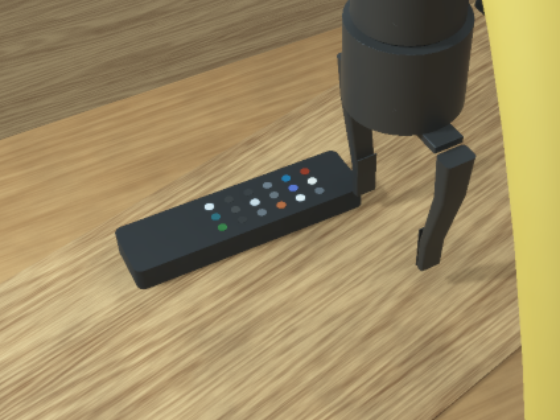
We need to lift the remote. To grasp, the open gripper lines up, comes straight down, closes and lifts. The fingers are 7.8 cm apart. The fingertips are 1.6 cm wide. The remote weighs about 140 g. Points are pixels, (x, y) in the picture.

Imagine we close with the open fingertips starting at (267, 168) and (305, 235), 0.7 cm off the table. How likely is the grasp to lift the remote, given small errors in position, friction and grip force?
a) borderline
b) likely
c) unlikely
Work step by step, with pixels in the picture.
Way in: clear.
The fingers overlap it by 1.2 cm from their tips.
Width at the pads: 4.9 cm
Once gripped, the pads press on it about 5° from head-on.
Weight: about 140 g
Center of mass: (241, 217), 3.9 cm horizontally from the middle of where it's gripped
The pads can hold that.
Answer: b
